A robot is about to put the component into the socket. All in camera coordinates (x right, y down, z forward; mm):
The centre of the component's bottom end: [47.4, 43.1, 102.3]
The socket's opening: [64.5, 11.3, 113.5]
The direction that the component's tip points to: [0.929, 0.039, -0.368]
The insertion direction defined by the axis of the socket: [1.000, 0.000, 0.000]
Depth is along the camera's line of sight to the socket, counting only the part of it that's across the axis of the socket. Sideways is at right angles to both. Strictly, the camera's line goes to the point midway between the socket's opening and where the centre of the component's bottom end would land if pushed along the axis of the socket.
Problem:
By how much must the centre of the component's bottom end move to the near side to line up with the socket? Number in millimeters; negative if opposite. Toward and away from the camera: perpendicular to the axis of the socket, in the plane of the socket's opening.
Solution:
-3.0
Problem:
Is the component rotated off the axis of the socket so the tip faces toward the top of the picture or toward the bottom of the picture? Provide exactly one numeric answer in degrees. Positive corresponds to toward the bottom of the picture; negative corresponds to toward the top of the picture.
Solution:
7
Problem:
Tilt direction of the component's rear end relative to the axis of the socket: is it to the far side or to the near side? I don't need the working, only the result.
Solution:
far side
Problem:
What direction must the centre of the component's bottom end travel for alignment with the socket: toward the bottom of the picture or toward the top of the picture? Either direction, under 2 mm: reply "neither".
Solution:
up
